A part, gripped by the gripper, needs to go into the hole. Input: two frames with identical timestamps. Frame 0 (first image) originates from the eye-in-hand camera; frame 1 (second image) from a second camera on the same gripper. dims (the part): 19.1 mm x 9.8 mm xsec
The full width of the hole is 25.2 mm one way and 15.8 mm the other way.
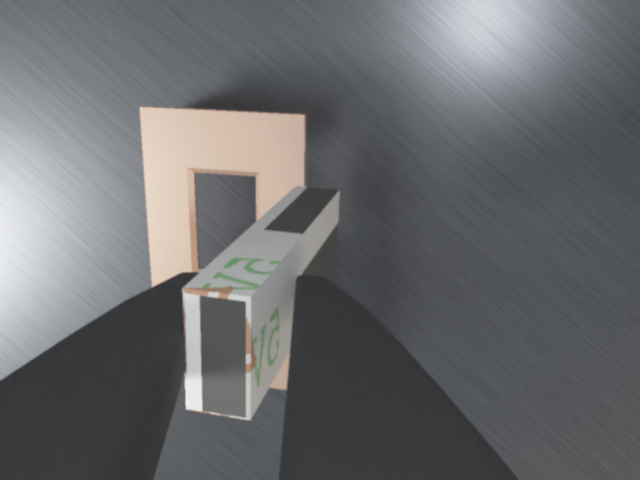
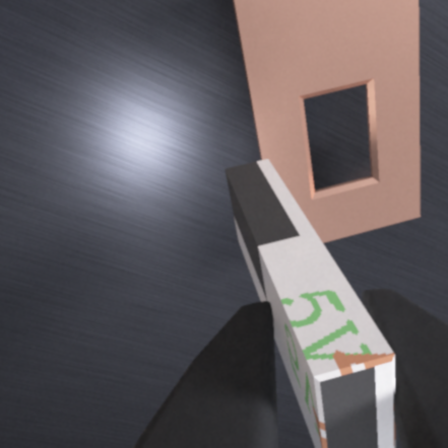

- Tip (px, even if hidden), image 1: x=316, y=228
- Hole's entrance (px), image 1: x=224, y=225
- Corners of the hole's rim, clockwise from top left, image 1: x=191, y=173, x=254, y=177, x=256, y=276, x=196, y=270
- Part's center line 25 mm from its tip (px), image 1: x=286, y=267
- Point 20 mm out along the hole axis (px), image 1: x=191, y=251
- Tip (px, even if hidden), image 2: x=252, y=200
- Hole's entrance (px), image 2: x=341, y=141
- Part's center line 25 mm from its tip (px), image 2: x=281, y=261
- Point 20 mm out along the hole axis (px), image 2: x=376, y=174
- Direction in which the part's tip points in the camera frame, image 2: [-0.20, -0.45, 0.87]
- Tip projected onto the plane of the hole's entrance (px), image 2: x=243, y=182
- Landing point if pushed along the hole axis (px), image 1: x=326, y=216
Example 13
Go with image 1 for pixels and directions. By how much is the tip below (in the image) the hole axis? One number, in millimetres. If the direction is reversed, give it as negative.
-3.9
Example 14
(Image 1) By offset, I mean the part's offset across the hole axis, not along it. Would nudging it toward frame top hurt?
Yes
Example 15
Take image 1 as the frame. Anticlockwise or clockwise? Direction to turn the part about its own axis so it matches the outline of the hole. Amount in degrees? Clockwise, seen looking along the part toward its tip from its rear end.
1.3° anticlockwise
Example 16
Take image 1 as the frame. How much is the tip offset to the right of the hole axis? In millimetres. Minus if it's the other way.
25.6
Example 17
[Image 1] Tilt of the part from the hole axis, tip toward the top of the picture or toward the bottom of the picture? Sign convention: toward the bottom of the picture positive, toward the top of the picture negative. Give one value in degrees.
0.0
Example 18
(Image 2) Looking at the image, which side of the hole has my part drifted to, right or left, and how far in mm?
Left, 24.3 mm
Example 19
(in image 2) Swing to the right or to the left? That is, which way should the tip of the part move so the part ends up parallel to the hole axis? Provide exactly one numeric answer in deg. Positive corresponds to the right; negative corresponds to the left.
0.0
